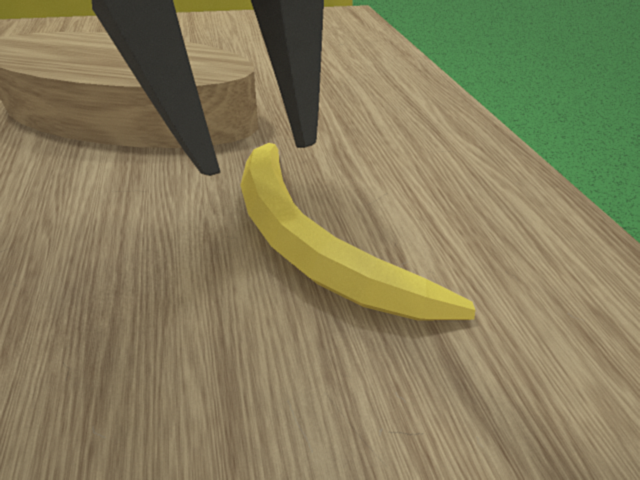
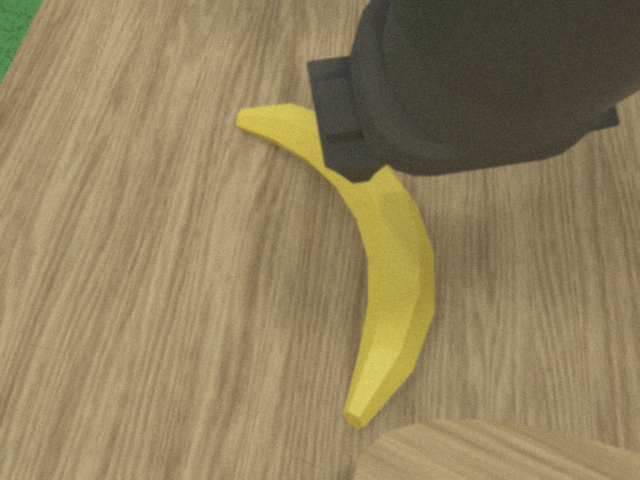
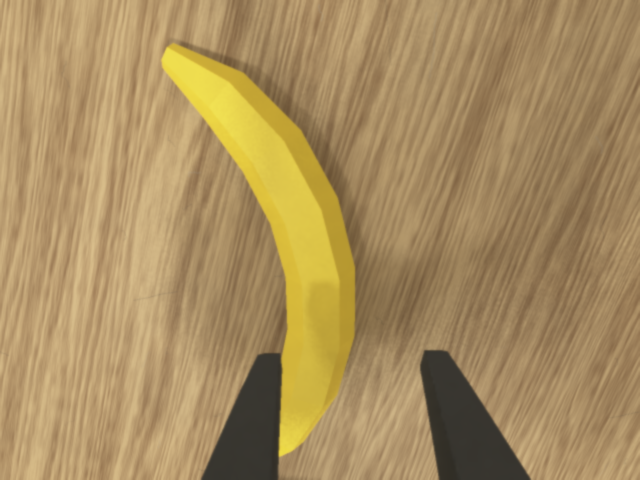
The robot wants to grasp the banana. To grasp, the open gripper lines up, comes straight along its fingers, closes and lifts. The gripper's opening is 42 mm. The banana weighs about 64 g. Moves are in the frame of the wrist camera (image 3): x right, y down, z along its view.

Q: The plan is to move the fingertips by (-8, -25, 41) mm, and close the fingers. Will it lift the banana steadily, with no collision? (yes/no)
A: yes

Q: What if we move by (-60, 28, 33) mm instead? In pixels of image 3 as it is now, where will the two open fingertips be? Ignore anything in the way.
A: (126, 412) and (239, 410)

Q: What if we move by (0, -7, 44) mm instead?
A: (290, 313) and (396, 311)

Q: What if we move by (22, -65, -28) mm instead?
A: (365, 118) and (542, 115)

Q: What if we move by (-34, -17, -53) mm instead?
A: (64, 345) and (299, 341)
